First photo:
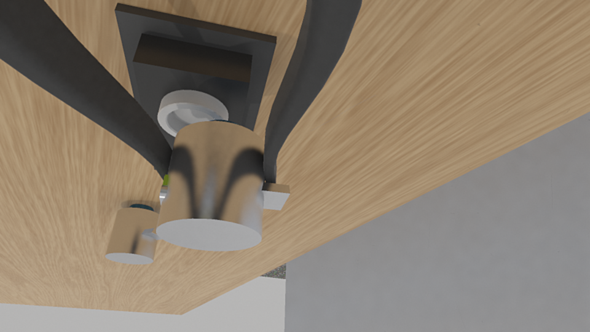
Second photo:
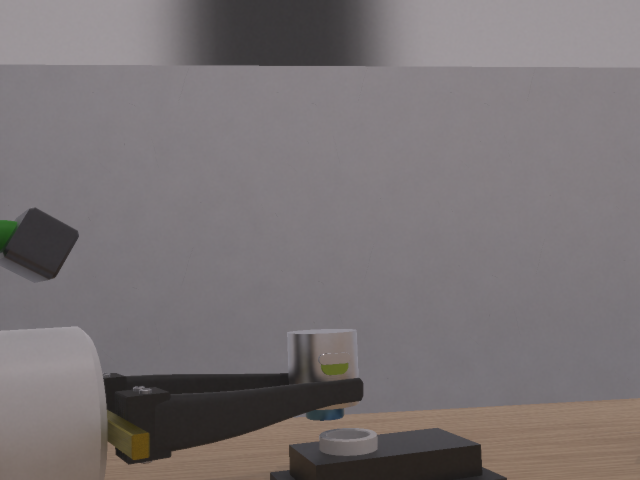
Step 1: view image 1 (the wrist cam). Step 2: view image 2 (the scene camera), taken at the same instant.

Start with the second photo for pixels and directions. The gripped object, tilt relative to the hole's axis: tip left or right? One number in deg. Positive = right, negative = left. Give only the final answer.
+0.2
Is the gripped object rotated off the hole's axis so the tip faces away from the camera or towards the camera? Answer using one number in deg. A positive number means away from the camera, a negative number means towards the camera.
-0.3
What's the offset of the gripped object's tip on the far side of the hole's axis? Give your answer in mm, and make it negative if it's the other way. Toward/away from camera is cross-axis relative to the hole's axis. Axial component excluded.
+9.9
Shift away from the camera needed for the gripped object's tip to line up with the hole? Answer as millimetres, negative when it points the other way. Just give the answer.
-9.9
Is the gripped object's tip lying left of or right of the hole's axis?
Left
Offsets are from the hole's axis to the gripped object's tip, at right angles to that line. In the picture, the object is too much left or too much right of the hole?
Too much left
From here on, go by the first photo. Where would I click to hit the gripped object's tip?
(223, 133)
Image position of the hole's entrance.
(192, 124)
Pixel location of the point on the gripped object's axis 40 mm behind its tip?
(211, 227)
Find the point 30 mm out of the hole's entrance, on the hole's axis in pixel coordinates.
(180, 188)
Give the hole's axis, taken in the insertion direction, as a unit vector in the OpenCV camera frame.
[0.01, -0.87, 0.49]
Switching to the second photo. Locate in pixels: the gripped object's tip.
(325, 417)
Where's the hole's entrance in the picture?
(348, 434)
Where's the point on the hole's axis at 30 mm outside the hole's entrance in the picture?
(345, 372)
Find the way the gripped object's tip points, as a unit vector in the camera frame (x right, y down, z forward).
[0.04, 1.00, -0.07]
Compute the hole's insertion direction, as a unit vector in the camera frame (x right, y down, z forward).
[0.03, 1.00, -0.06]
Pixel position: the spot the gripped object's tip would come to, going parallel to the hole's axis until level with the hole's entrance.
(325, 430)
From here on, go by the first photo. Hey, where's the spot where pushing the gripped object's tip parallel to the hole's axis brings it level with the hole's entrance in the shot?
(225, 120)
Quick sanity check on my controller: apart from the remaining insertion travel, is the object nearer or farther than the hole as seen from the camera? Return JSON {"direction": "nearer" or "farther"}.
{"direction": "nearer"}
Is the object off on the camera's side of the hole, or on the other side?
the camera's side
